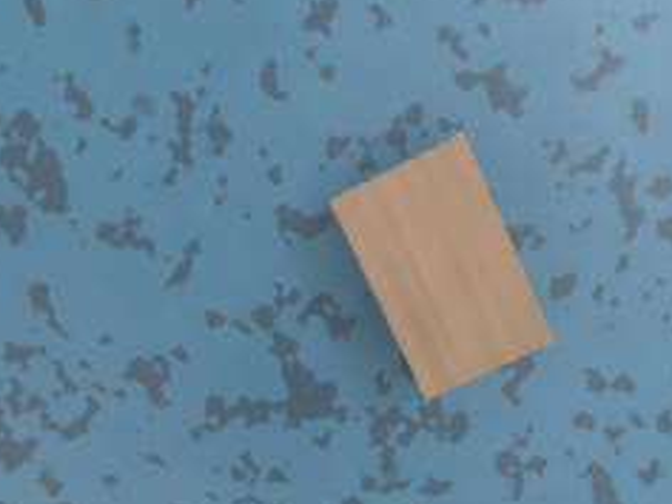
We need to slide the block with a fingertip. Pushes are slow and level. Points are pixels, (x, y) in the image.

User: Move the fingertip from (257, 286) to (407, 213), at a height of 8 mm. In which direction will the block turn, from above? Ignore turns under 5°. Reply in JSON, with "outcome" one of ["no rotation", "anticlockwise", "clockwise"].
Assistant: {"outcome": "clockwise"}
